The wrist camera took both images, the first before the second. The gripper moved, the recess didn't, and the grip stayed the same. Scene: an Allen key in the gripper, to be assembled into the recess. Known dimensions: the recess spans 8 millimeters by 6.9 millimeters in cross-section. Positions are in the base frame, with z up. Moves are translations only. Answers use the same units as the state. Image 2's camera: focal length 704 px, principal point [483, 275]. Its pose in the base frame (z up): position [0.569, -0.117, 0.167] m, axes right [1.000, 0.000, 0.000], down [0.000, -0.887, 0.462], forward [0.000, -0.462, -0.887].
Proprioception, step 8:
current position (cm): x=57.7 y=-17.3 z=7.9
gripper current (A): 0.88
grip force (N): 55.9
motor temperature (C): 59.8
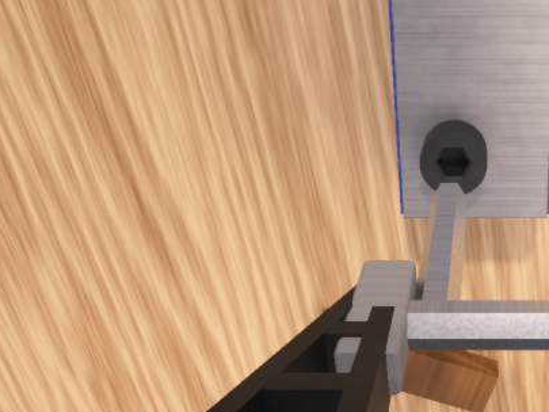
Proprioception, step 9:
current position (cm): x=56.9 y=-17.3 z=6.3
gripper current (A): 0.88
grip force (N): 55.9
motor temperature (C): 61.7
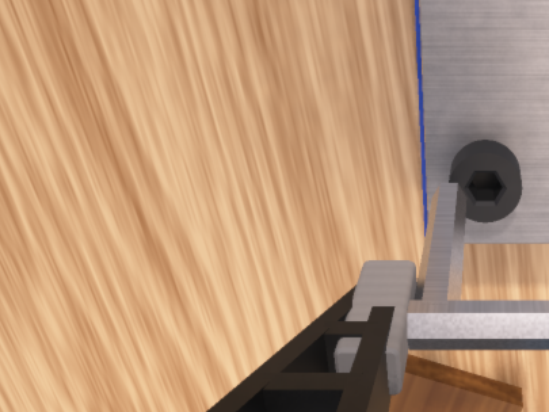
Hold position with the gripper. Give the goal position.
x=56.9 y=-17.3 z=6.3
